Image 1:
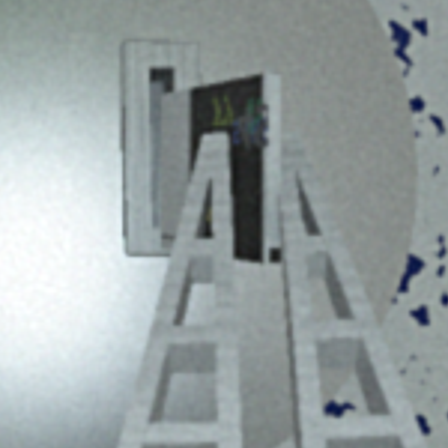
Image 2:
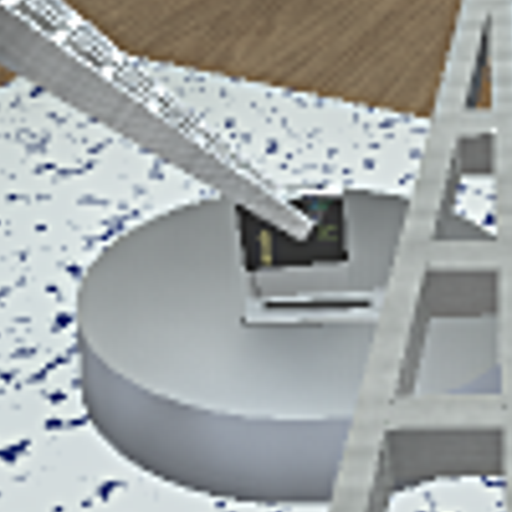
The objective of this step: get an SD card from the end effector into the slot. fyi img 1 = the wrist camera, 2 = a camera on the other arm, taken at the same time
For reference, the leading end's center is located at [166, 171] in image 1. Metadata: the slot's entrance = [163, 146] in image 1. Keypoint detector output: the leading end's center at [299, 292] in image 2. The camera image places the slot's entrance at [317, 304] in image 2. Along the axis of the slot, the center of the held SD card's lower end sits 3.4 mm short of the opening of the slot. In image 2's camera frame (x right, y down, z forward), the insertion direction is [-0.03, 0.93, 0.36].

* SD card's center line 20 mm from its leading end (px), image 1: [228, 169]
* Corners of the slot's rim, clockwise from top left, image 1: [149, 66], [174, 67], [177, 227], [152, 228]
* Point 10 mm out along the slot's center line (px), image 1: [173, 138]
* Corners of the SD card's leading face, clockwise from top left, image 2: [249, 294], [349, 284], [350, 291], [249, 300]
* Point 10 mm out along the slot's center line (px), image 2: [318, 268]
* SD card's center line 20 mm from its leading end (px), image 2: [292, 232]
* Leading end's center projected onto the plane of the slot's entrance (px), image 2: [299, 305]
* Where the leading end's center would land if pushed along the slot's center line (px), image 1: [163, 173]
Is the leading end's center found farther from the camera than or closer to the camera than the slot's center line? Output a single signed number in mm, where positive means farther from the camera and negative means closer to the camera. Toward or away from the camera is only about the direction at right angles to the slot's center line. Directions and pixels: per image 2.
0.0
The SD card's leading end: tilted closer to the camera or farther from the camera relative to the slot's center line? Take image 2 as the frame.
Farther
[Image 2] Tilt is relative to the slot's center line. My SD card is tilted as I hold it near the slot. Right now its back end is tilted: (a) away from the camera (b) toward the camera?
b
